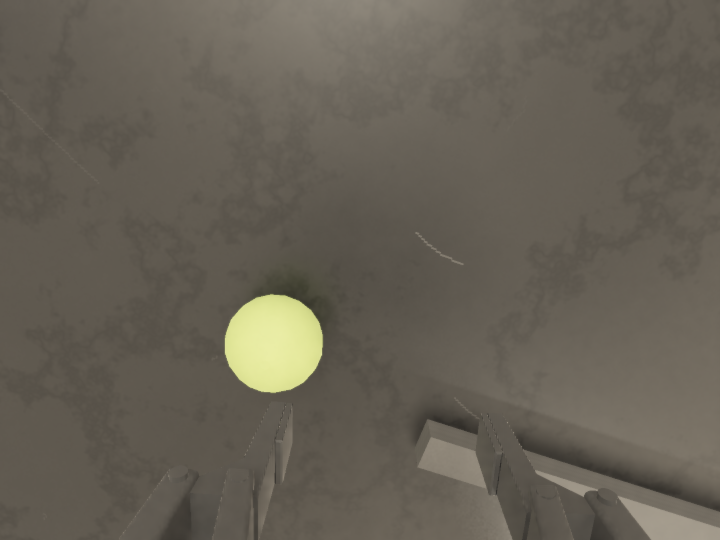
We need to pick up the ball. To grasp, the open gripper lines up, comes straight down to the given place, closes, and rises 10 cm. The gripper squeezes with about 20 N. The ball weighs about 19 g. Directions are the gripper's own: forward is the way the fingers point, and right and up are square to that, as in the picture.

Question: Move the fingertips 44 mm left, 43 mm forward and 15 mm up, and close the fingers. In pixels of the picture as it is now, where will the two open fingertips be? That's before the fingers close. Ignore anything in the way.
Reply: (198, 322) and (349, 330)

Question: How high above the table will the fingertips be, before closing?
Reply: 22 mm

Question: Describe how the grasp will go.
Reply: It's held firmly, and lifts cleanly.
